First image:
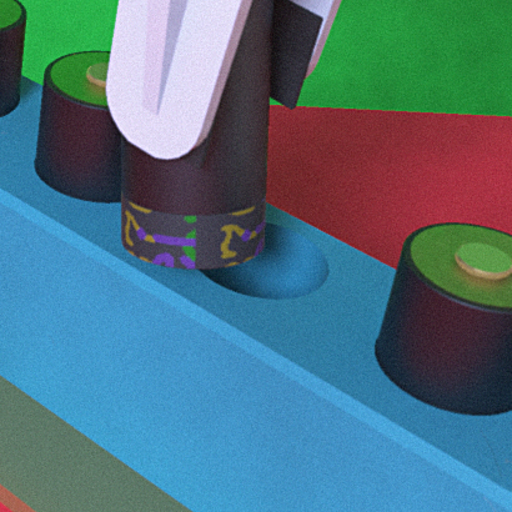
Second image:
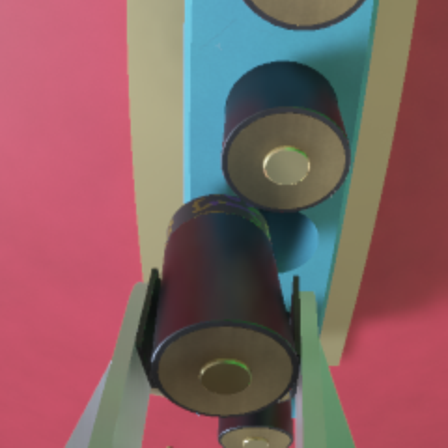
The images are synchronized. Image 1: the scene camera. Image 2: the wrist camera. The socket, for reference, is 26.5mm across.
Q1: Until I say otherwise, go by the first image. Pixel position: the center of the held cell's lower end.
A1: (192, 242)

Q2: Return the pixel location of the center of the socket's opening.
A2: (258, 257)

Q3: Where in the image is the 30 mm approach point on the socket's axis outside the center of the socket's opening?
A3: (287, 119)

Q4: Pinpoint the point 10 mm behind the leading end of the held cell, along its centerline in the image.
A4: (193, 191)

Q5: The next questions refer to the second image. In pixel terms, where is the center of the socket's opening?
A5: (269, 241)

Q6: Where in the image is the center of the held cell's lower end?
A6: (217, 237)

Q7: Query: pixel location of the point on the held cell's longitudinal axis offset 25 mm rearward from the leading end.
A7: (220, 295)

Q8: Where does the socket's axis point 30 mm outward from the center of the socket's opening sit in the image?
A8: (273, 327)

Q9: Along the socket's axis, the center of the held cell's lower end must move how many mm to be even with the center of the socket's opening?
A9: 6.0 mm

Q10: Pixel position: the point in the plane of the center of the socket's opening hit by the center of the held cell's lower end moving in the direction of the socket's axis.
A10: (219, 222)

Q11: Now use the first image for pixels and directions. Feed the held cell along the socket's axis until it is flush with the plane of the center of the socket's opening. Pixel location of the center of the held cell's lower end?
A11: (187, 269)

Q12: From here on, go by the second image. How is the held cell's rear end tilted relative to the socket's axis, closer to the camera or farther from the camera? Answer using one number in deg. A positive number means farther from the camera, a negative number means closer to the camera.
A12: -12

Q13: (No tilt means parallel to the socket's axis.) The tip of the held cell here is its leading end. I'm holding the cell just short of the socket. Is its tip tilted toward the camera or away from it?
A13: Away from the camera.

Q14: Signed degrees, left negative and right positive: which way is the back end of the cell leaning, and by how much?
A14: +4°

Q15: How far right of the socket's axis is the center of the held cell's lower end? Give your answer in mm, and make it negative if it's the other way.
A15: -13.6

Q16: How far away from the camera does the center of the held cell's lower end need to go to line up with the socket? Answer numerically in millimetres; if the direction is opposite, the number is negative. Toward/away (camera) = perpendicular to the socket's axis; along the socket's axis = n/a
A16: 6.5

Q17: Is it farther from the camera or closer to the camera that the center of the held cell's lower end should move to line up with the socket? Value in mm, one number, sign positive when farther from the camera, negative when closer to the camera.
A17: 6.5
